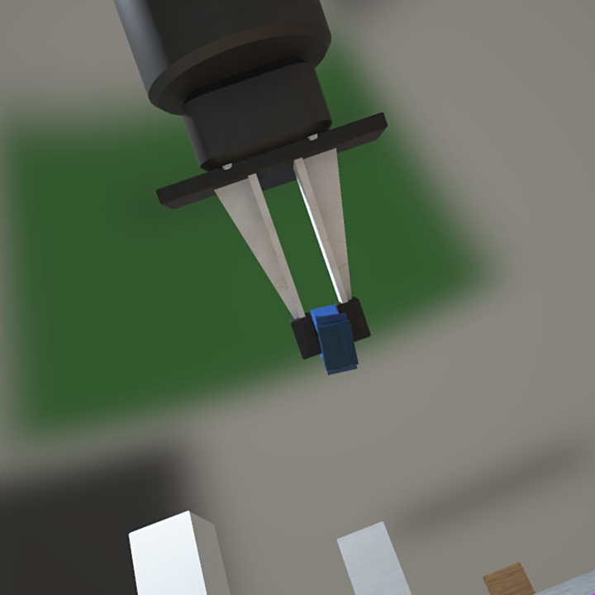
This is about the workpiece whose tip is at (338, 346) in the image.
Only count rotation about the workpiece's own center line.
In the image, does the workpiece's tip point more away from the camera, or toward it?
toward
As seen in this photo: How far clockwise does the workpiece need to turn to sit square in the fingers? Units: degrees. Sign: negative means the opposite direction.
-7.0
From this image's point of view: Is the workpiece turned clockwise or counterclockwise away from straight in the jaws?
clockwise
